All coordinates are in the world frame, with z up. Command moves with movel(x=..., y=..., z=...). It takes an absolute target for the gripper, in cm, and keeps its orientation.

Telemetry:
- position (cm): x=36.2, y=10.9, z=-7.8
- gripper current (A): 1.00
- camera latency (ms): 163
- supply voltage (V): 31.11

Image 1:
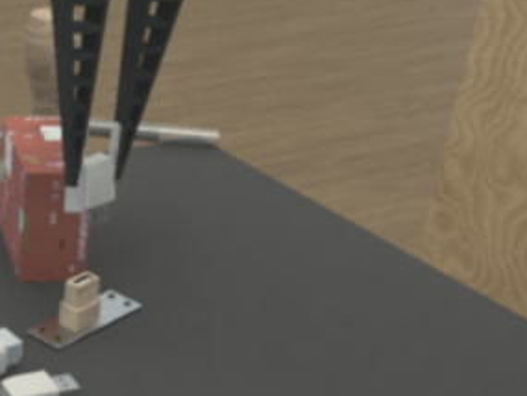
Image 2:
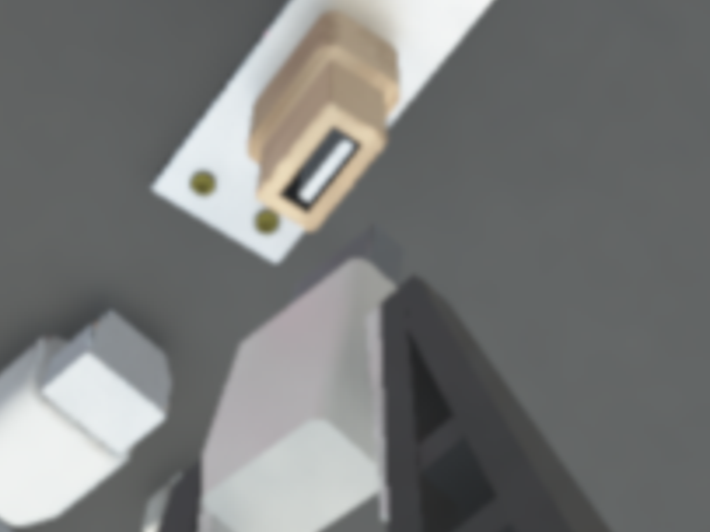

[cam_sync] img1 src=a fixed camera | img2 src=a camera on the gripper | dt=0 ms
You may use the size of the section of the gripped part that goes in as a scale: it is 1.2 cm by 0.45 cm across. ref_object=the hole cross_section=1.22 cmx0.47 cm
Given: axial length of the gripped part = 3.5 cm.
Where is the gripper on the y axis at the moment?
10.9 cm

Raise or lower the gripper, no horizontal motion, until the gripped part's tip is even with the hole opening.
movel(x=36.2, y=10.9, z=-10.8)
